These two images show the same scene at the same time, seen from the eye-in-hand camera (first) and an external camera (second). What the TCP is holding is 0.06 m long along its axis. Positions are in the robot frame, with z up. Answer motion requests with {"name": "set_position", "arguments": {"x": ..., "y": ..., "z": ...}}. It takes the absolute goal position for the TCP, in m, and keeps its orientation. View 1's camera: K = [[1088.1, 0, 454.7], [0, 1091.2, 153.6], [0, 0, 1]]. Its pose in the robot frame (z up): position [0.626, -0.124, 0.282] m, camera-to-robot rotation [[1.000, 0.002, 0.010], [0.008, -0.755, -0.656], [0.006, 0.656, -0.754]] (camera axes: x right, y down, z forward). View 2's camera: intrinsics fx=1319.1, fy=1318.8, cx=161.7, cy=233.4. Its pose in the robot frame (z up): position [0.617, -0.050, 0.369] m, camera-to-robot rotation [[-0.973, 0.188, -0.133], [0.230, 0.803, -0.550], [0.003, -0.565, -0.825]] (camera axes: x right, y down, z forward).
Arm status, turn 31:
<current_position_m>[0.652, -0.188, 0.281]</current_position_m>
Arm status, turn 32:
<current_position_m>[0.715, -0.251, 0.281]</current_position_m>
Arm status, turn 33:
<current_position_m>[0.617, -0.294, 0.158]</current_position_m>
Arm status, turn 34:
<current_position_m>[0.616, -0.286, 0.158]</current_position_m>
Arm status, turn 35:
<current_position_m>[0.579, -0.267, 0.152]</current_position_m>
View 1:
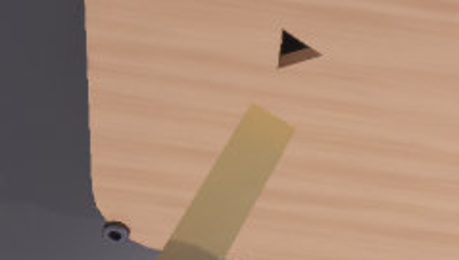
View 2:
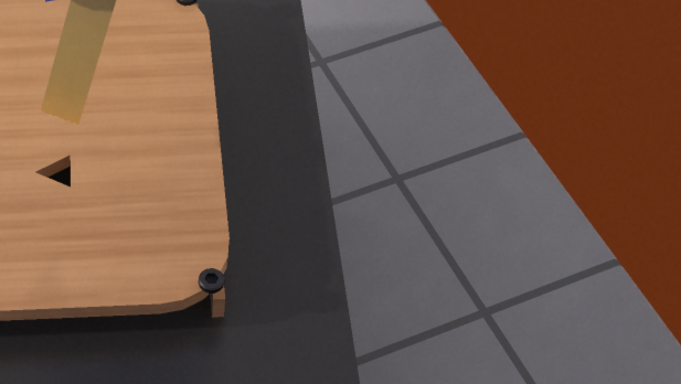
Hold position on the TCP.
{"name": "set_position", "arguments": {"x": 0.579, "y": -0.267, "z": 0.152}}

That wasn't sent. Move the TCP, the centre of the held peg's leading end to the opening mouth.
{"name": "set_position", "arguments": {"x": 0.582, "y": -0.264, "z": 0.132}}
